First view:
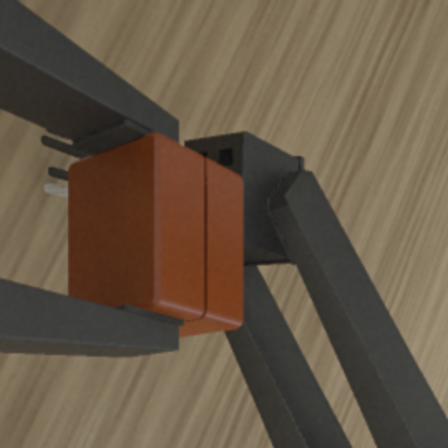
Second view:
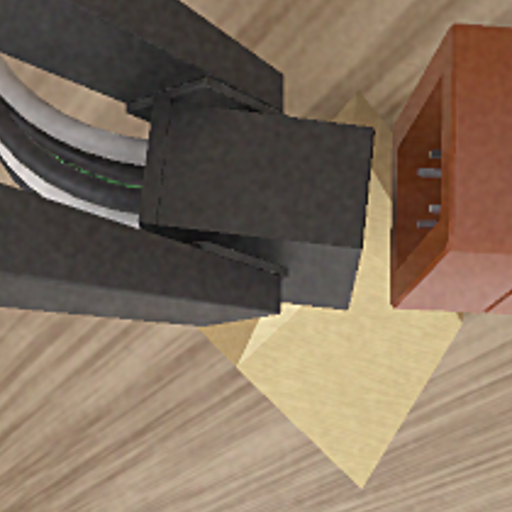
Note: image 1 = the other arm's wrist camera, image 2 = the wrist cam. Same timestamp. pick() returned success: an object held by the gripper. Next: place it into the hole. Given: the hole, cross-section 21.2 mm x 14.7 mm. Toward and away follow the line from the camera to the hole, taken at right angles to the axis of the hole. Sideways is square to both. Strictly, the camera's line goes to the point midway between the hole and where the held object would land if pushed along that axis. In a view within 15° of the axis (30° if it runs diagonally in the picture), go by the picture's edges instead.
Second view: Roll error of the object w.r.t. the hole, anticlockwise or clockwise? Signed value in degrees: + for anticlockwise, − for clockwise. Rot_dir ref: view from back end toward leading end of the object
6.0
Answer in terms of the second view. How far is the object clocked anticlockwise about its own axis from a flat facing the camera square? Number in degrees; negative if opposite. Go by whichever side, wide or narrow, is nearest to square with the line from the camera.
23.0
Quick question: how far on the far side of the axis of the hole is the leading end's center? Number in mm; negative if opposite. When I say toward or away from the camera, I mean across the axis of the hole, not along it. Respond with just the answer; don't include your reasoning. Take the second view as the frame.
13.8
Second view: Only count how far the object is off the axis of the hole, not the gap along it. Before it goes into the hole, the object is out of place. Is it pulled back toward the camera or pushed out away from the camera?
Pushed out
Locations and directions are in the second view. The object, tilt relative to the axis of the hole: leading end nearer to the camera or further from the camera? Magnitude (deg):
7.6° nearer
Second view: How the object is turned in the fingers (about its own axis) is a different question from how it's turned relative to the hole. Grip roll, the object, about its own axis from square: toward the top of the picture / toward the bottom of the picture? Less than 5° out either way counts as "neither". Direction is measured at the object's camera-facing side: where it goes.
up
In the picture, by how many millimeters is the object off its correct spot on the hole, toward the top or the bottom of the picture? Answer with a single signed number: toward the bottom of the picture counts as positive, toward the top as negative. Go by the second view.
+5.3 mm
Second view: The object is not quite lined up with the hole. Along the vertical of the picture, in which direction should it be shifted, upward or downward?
Upward
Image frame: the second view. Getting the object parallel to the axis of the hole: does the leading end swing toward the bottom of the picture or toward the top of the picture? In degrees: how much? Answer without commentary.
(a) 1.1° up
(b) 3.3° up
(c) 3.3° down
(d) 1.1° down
b
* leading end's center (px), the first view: (212, 190)
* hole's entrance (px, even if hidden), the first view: (197, 261)
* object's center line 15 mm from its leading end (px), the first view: (249, 205)
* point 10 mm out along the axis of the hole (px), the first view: (227, 272)
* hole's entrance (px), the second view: (417, 180)
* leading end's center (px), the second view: (361, 225)
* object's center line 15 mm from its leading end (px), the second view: (239, 210)
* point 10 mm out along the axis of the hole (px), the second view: (328, 174)
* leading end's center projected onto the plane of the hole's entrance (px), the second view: (389, 226)
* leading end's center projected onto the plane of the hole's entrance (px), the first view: (200, 185)
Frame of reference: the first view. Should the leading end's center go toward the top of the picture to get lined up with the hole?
no
